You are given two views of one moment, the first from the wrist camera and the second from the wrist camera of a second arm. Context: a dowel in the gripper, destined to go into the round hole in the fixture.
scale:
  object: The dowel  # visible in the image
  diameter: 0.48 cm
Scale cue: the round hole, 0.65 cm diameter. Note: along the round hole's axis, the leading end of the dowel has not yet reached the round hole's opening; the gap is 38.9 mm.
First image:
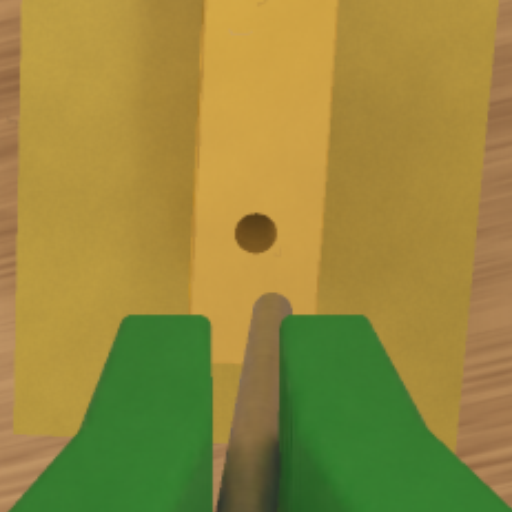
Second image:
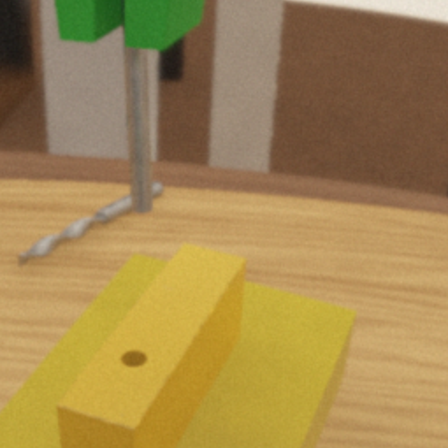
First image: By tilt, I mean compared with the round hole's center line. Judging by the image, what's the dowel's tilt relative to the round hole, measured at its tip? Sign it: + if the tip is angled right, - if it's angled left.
5°

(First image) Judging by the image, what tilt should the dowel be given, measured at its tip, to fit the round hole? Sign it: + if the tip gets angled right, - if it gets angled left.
-5°

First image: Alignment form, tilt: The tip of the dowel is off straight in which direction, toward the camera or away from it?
The tip is off straight by 8° away from the camera.

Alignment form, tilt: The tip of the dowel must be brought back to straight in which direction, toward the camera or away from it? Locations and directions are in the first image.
The tip must be brought back 8° toward the camera.

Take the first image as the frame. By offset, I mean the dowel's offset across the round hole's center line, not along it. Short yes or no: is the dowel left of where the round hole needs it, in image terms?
No

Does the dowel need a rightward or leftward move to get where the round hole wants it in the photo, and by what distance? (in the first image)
Leftward, 1 mm

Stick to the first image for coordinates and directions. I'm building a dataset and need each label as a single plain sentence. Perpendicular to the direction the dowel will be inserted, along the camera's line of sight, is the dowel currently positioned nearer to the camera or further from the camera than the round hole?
It is positioned nearer to the camera.

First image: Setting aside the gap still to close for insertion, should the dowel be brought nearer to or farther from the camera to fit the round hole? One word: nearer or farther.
farther

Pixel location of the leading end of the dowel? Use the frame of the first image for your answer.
(272, 312)

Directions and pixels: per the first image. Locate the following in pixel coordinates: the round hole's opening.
(255, 233)

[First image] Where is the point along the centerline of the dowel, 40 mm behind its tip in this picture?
(254, 452)

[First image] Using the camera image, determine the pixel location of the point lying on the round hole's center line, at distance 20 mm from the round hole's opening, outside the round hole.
(262, 287)

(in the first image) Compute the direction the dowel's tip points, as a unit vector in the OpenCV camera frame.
[0.10, -0.07, 0.99]

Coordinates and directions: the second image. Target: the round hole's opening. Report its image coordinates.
(134, 358)

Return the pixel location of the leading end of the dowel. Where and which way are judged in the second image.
(142, 209)

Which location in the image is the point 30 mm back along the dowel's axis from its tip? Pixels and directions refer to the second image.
(136, 75)

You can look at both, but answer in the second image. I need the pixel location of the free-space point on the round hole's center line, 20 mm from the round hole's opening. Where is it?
(132, 291)

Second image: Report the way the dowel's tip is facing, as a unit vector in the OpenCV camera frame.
[0.02, 0.81, 0.59]

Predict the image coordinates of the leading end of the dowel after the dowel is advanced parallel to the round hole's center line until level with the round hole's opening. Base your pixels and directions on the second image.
(142, 346)

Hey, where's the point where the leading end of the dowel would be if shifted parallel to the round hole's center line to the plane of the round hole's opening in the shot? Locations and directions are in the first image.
(258, 201)
